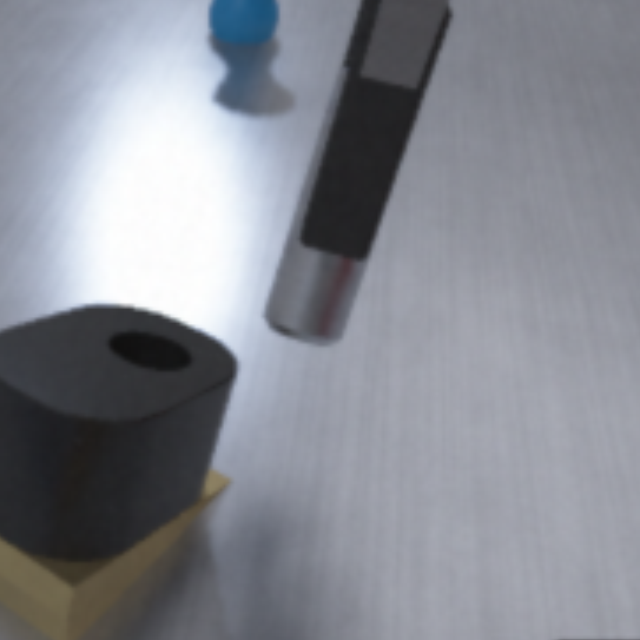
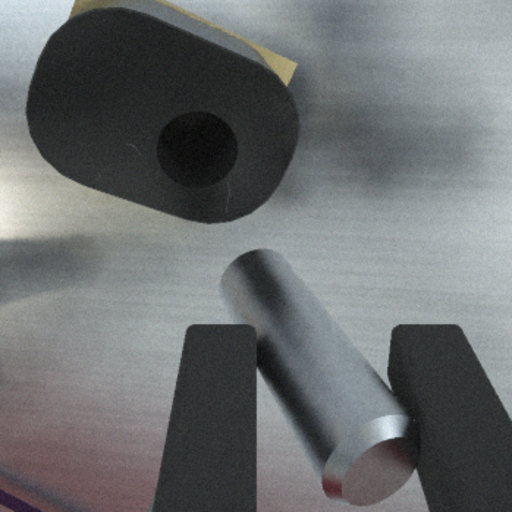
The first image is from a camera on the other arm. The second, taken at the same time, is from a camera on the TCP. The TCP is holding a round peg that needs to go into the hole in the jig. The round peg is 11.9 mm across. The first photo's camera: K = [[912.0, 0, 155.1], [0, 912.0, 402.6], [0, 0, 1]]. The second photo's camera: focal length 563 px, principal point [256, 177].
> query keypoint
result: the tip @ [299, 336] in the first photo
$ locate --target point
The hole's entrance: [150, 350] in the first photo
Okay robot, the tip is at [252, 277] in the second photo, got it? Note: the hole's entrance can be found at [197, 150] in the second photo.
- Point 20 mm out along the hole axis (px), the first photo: [182, 214]
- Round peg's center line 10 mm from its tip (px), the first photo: [320, 269]
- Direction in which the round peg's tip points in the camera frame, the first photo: [-0.27, 0.93, 0.26]
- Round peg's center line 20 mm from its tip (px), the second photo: [307, 361]
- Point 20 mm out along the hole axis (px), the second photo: [205, 207]
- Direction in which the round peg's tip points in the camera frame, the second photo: [-0.36, -0.38, 0.85]
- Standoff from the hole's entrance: 5.1 mm
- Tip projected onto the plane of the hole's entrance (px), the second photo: [248, 260]
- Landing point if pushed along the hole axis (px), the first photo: [289, 367]
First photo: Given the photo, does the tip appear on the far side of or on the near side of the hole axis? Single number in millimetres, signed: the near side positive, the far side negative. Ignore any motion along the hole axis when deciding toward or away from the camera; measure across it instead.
-7.4
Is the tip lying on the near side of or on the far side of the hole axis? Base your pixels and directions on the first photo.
Far side
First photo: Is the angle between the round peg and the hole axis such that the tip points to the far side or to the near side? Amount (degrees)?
13 degrees to the near side
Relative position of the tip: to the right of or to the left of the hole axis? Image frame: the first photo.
Right
